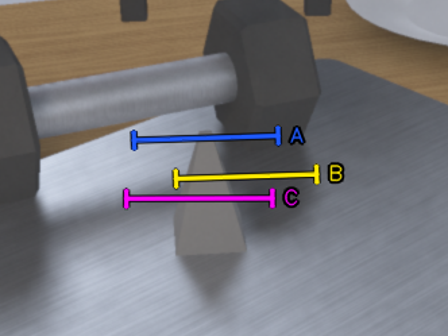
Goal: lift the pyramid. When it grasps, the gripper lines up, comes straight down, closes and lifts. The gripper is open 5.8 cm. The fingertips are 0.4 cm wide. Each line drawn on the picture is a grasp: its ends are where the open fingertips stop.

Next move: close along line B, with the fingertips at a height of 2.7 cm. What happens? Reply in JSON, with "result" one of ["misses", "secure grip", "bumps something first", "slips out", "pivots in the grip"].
{"result": "secure grip"}
